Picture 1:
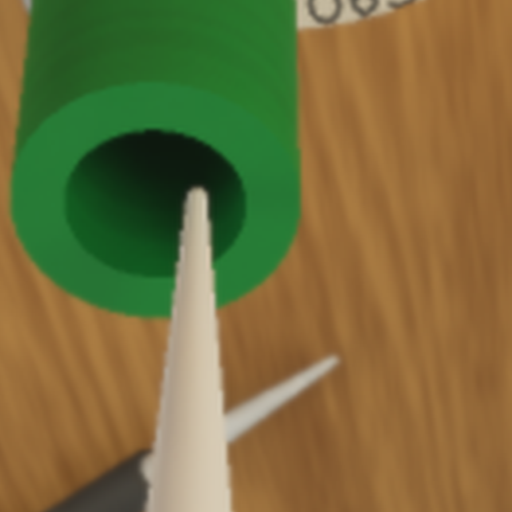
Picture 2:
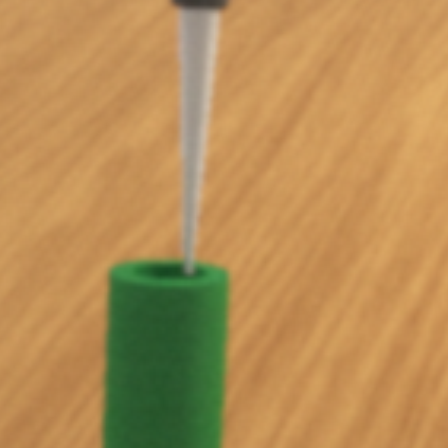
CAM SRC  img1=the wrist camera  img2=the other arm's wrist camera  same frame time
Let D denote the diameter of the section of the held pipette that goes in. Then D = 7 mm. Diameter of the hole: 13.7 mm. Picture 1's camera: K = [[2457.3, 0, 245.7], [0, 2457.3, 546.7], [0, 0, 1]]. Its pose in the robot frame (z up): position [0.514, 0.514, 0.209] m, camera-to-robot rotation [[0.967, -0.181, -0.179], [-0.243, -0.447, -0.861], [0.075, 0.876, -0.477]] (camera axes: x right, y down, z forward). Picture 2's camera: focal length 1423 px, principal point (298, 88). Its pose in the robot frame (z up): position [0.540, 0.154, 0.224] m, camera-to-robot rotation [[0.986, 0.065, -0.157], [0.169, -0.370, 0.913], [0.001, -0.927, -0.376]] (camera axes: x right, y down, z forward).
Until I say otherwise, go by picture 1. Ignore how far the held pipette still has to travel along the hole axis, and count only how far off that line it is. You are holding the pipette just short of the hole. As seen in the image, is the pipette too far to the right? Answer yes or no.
Yes
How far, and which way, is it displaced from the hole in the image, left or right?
3.1 mm right
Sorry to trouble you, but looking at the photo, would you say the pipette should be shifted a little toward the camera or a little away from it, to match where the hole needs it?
away
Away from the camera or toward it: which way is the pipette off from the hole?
toward
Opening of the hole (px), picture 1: (155, 205)
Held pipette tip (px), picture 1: (196, 196)
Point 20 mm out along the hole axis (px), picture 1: (147, 381)
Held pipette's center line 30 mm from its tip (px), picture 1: (190, 471)
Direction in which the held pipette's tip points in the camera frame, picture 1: [0.00, -0.70, 0.71]
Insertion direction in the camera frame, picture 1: [0.00, -0.70, 0.71]
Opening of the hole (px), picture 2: (169, 271)
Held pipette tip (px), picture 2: (187, 272)
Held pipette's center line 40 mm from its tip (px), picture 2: (197, 47)
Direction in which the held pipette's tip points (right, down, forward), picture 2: [-0.05, 0.99, 0.09]
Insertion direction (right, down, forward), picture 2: [-0.05, 0.99, 0.09]
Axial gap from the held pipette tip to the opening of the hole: 0.1 mm
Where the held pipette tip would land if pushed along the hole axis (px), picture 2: (187, 272)
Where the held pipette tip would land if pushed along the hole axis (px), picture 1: (196, 195)
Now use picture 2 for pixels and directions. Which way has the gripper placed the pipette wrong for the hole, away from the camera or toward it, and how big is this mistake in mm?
Toward the camera, 0.6 mm.
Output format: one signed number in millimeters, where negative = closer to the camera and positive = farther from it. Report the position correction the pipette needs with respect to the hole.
0.6
